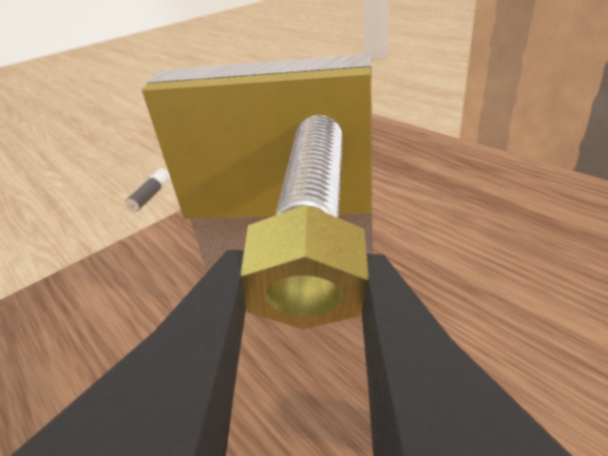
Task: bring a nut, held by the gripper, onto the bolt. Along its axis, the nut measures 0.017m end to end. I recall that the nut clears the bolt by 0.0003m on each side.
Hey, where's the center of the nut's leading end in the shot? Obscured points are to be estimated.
(305, 246)
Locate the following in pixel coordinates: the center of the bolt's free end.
(305, 229)
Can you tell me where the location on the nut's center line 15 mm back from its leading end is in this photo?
(304, 290)
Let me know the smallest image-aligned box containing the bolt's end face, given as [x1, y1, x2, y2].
[275, 204, 335, 252]
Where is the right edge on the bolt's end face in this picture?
(335, 233)
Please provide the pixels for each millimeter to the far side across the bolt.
2.6
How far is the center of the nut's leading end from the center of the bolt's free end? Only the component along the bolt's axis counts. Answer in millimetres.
5.8 mm
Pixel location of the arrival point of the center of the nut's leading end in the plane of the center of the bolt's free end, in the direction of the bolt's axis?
(307, 234)
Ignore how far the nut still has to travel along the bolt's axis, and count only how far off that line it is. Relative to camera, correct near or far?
Near
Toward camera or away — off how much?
1.9 mm away from the camera.
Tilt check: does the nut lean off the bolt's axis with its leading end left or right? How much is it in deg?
left, 5°
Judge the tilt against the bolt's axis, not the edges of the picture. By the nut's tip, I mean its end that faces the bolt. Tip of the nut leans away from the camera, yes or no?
No
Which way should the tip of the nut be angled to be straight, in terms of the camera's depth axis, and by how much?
Away from the camera, 12°
